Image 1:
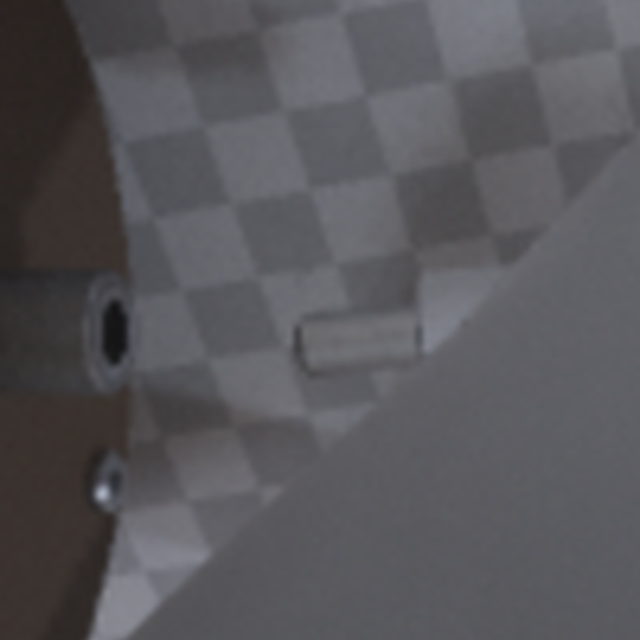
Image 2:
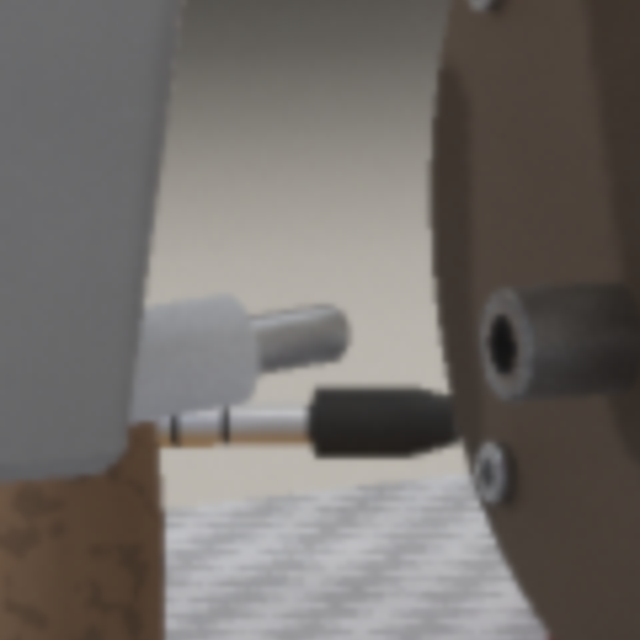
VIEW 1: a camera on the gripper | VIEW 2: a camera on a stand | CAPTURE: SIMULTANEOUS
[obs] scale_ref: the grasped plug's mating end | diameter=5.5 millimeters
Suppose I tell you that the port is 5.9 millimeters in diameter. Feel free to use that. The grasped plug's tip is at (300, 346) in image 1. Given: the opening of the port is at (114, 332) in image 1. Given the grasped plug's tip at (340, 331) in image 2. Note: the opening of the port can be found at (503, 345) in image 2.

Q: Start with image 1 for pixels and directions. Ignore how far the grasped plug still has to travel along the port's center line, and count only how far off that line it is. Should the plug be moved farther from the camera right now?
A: Yes
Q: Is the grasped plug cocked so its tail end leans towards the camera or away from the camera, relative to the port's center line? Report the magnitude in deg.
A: away, 2 deg
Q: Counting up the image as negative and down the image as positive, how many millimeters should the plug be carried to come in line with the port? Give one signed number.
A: -1.2 mm
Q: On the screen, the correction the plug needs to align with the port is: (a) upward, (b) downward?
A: (a) upward
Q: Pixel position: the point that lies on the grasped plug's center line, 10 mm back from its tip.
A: (419, 333)
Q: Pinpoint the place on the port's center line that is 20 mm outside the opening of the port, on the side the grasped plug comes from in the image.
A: (347, 332)
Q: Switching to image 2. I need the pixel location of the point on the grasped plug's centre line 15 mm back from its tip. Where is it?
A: (193, 355)
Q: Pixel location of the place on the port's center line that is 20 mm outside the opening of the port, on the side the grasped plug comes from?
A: (306, 360)
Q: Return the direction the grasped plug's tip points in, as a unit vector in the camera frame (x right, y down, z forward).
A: [0.81, -0.10, 0.58]
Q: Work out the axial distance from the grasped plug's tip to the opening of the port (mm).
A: 16.6 mm
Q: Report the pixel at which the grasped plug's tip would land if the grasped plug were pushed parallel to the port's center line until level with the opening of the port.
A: (502, 319)
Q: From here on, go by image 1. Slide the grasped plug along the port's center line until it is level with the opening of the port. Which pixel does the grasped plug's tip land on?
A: (104, 346)
